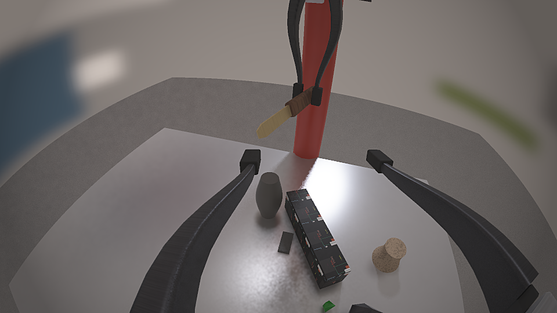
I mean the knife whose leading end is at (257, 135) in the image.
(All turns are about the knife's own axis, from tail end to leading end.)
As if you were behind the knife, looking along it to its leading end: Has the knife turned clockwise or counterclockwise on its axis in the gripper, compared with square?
Clockwise
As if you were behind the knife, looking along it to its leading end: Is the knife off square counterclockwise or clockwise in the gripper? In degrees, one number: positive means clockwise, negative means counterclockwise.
21.2
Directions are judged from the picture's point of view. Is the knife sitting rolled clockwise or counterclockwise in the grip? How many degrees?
Counterclockwise, 21.2°
